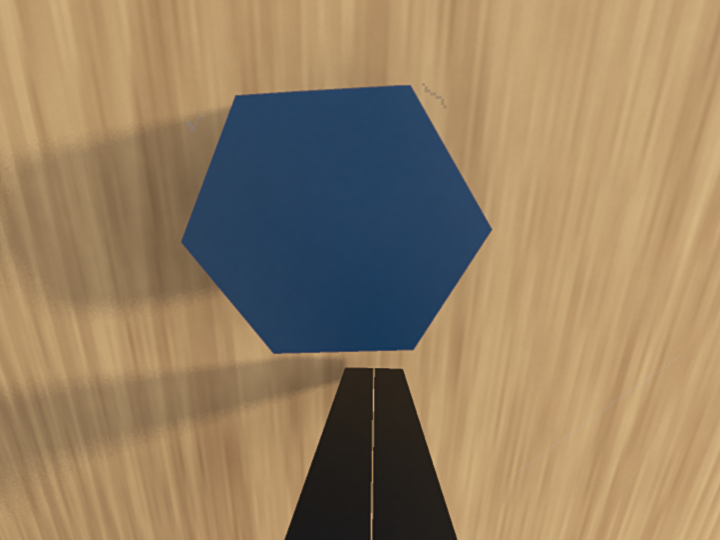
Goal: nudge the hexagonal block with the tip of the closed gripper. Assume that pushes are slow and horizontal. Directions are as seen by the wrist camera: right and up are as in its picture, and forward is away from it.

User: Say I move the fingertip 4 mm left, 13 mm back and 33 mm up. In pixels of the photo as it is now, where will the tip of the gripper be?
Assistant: [356, 239]

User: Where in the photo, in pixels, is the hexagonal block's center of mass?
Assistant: [344, 199]

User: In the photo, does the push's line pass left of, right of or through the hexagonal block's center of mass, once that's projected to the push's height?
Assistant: Through it

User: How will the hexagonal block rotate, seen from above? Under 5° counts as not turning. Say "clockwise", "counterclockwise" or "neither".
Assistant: neither

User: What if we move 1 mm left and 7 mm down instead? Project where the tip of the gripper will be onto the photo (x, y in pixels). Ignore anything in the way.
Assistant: [371, 407]

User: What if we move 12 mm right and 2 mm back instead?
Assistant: [422, 378]

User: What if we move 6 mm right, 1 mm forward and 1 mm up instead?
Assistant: [396, 370]
